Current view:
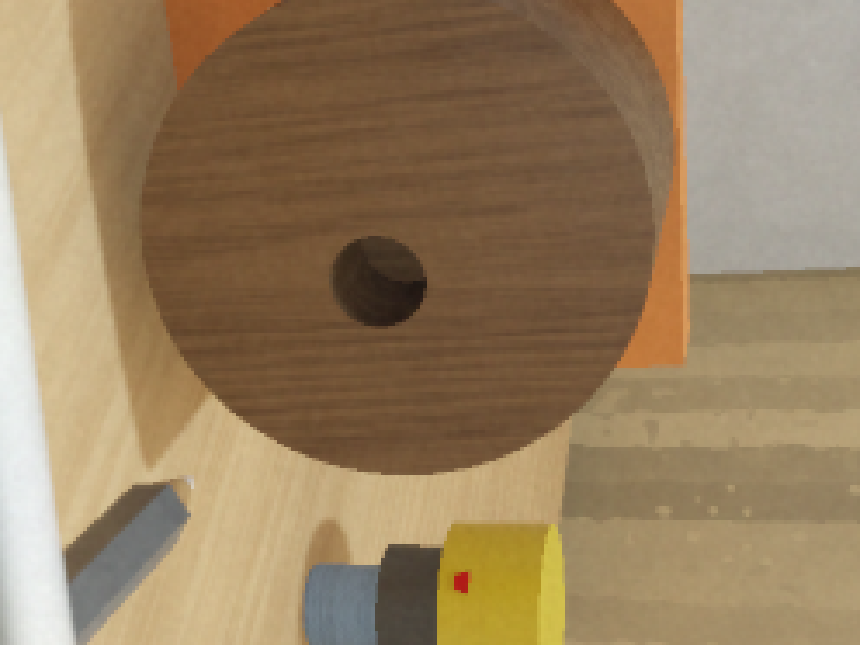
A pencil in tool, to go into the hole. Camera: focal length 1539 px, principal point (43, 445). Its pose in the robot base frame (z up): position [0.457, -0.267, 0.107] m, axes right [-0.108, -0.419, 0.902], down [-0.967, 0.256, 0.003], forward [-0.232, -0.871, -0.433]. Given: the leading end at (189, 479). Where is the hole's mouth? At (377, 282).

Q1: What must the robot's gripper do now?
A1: Tilt the pencil's back end 6.2° down in the image, pivoting on its leading end. Move the pencil 10.1 mm right and 6.4 mm up in the image. Then push it straight in.

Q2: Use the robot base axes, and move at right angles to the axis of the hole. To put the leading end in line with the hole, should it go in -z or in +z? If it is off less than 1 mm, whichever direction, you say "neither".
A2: +z

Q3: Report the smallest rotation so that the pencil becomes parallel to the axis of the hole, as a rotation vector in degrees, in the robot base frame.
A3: [0, 0, 6]

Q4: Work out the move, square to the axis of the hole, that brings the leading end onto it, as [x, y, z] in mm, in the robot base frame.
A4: [4.2, 0.7, 11.1]

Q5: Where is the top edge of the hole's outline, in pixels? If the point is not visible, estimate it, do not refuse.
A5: (382, 236)

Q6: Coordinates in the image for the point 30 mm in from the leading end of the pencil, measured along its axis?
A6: (104, 565)

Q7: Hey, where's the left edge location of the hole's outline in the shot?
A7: (330, 275)

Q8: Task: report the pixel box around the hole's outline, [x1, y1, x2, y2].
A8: [329, 236, 426, 327]

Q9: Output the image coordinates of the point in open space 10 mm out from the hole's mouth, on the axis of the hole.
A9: (363, 303)

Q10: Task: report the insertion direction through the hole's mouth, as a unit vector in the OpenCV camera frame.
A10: [0.39, -0.42, 0.82]

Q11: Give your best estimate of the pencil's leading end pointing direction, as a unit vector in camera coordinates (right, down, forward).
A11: [0.41, -0.31, 0.86]

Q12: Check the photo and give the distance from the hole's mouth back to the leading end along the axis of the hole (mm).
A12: 65.1 mm

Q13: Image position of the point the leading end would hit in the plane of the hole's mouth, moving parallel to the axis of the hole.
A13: (313, 309)
